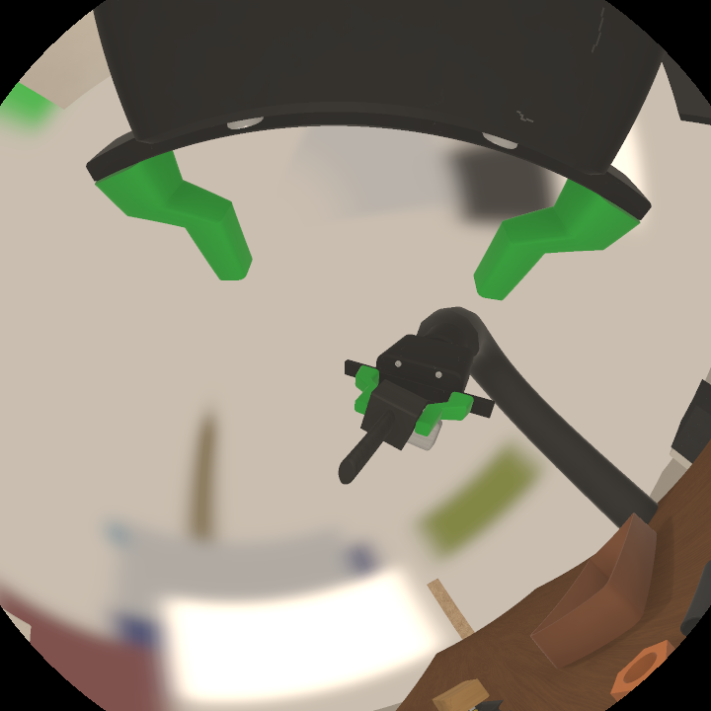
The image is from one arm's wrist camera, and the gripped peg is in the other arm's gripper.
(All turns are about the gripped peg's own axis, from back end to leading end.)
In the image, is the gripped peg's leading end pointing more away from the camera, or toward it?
toward

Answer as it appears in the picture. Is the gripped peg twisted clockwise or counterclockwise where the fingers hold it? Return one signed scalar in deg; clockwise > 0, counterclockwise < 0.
+11.5

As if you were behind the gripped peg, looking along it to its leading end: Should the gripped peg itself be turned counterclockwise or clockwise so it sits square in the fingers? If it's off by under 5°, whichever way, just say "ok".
clockwise
